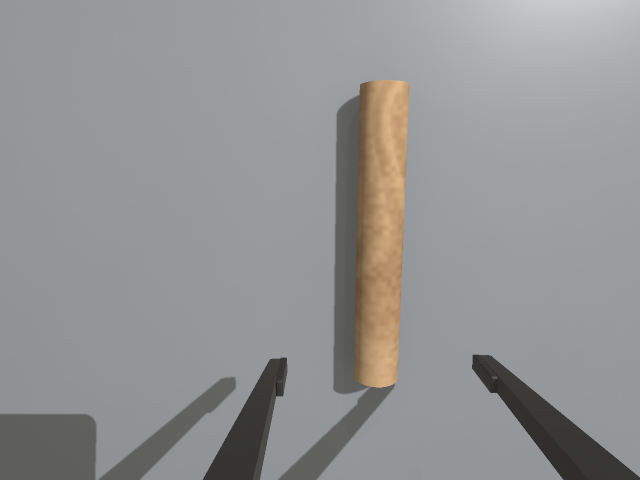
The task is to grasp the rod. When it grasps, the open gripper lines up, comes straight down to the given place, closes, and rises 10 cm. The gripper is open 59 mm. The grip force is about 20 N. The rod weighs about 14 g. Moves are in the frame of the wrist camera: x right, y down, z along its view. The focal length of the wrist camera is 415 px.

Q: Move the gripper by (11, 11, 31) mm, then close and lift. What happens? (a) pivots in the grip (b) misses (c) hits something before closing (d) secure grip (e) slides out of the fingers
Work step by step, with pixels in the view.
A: Open fingertips: (322, 368) and (471, 366)
Their height above the table: 4 mm
Way in: clear.
The fingers overlap it by 12 mm from their tips.
Width at the pads: 16 mm
Once gripped, the pads press on it head-on.
Weight: about 14 g
Center of mass: (379, 239), 53 mm horizontally from the middle of where it's gripped
The pads can hold that.
Answer: d
